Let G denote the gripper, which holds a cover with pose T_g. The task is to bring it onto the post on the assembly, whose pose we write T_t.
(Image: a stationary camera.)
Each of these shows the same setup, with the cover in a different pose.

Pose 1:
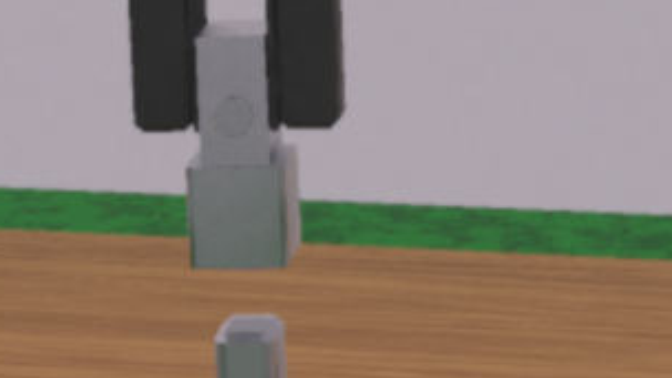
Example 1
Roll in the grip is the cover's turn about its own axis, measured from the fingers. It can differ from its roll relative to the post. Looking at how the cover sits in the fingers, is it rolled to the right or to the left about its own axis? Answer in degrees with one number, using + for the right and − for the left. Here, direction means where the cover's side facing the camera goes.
0
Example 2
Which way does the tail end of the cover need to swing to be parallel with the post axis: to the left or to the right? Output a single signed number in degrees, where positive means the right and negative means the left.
0
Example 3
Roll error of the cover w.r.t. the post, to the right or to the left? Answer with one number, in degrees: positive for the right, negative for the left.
0
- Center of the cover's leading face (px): (246, 256)
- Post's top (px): (249, 323)
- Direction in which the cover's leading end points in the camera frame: [0.04, 0.98, 0.19]

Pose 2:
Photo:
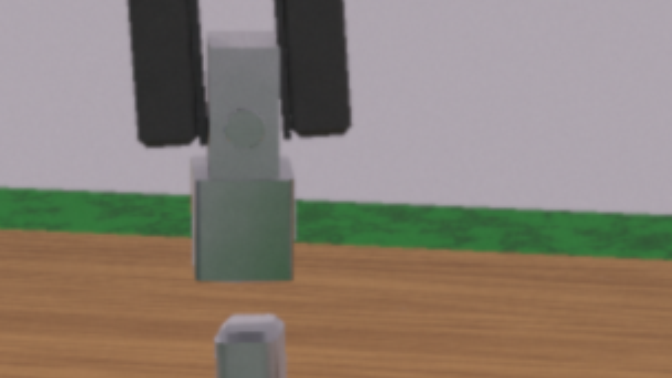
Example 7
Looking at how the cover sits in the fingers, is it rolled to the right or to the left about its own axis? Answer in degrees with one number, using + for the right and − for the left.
+2
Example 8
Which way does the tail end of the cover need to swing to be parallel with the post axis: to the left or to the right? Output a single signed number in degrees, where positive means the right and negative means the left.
-2
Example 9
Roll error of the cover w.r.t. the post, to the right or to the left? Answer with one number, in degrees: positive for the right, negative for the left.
+9
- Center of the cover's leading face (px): (242, 268)
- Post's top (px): (249, 323)
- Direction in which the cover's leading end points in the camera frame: [0.00, 0.98, 0.20]

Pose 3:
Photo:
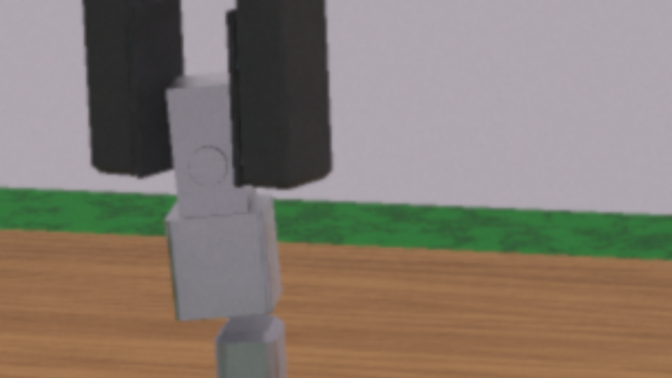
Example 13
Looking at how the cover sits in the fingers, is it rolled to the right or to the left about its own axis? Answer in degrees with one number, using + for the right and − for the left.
+31
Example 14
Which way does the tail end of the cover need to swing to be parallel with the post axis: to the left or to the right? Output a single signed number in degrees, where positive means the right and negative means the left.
+4
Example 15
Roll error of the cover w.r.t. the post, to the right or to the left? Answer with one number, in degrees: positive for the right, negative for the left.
+2
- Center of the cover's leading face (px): (229, 306)
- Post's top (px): (249, 323)
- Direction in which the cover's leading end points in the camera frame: [0.10, 0.98, 0.15]

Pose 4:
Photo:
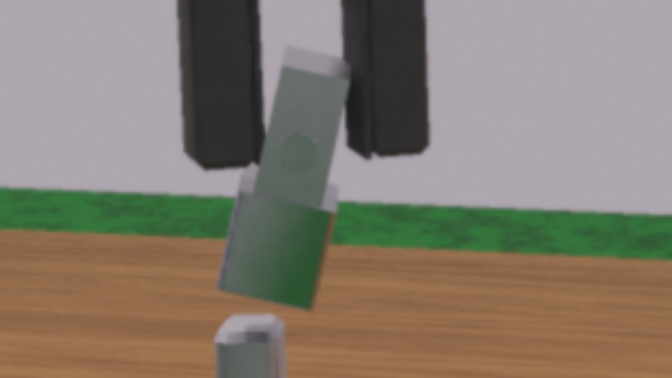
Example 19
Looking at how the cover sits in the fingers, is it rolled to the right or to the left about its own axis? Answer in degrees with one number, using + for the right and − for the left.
-15
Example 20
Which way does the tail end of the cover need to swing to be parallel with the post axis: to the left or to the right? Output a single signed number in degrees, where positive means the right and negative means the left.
-15
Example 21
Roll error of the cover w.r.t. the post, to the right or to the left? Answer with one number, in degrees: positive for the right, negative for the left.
+4
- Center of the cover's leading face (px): (267, 286)
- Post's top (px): (249, 323)
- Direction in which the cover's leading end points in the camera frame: [-0.22, 0.95, 0.22]

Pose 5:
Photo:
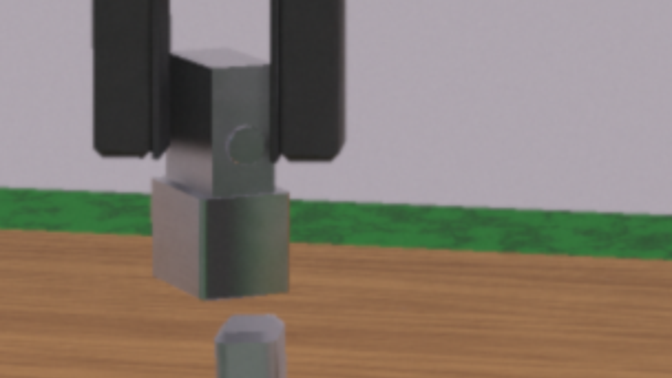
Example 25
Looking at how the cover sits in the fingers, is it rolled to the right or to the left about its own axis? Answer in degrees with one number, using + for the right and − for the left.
+30
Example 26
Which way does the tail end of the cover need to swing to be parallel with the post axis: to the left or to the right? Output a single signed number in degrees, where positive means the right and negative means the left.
-2
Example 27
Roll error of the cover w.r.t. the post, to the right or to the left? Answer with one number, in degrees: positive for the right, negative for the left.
+30
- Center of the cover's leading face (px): (220, 284)
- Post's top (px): (249, 323)
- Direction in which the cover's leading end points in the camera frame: [0.00, 0.98, 0.20]

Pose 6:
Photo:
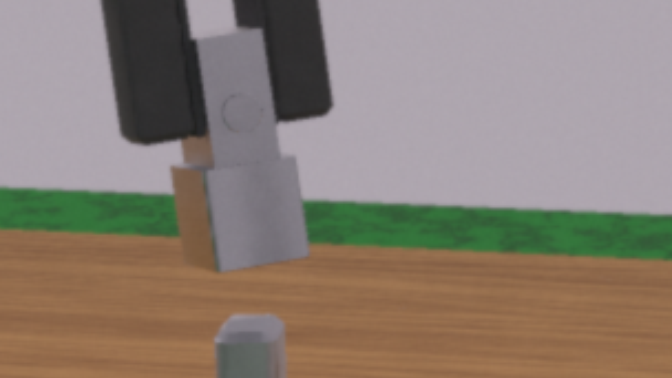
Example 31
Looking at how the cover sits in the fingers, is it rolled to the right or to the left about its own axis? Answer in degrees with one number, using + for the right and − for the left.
0
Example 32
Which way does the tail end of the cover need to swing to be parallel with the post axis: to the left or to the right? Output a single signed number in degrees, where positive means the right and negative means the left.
+6
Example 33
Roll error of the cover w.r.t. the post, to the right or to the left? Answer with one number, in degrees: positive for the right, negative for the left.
+23
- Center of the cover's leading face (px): (246, 260)
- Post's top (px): (249, 323)
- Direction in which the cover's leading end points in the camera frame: [0.14, 0.98, 0.11]

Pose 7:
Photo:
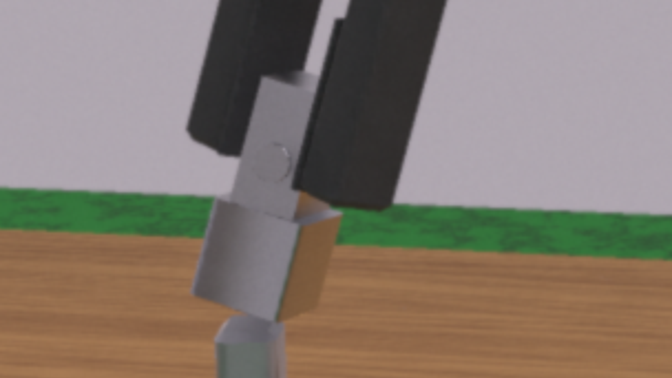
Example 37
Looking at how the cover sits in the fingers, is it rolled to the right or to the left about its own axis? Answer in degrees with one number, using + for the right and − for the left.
+31
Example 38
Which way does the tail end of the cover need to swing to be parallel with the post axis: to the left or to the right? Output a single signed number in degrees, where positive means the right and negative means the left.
-17
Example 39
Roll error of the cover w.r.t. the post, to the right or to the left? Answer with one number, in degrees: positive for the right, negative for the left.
-13
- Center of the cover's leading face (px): (254, 302)
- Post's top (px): (249, 323)
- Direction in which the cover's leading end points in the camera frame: [-0.25, 0.95, 0.18]

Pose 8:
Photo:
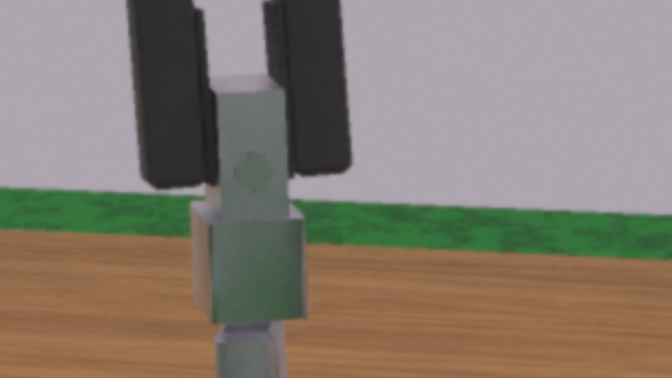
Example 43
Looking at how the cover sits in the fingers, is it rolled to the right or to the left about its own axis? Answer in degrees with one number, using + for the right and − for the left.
0
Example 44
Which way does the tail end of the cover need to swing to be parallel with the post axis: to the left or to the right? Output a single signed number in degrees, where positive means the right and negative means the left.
0
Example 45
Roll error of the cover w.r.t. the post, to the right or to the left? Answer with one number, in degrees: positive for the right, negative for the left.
+16
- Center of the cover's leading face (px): (250, 309)
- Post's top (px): (249, 323)
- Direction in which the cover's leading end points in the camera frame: [0.04, 0.98, 0.19]
